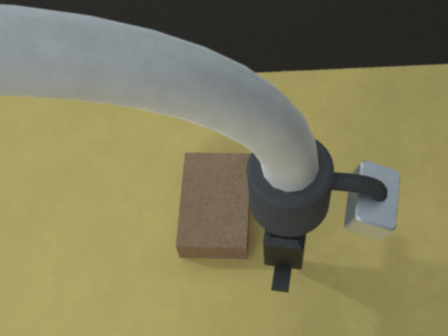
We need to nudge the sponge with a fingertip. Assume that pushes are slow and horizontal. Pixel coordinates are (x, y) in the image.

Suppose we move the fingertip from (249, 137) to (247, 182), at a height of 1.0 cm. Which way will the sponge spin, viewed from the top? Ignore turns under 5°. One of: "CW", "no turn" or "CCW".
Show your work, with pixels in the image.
In the image, it goes mostly down.
The center of mass is at (215, 204).
The push's line passes right of the center of mass.
Pushing down, right of the center of mass, turns it clockwise.
Answer: CW
